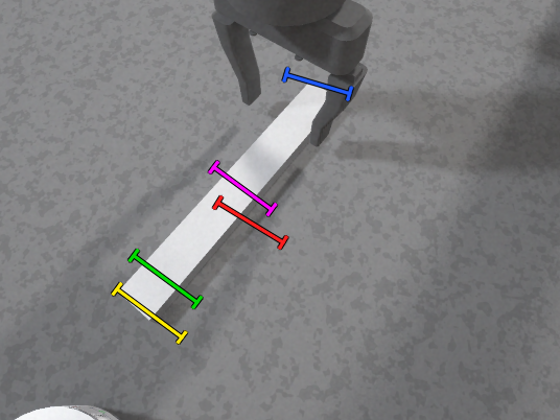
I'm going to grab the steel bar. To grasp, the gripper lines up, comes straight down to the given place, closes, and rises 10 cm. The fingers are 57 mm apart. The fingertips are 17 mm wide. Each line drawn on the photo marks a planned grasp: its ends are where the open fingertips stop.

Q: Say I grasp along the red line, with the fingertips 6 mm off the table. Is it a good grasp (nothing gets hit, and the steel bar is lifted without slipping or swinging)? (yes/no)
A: no
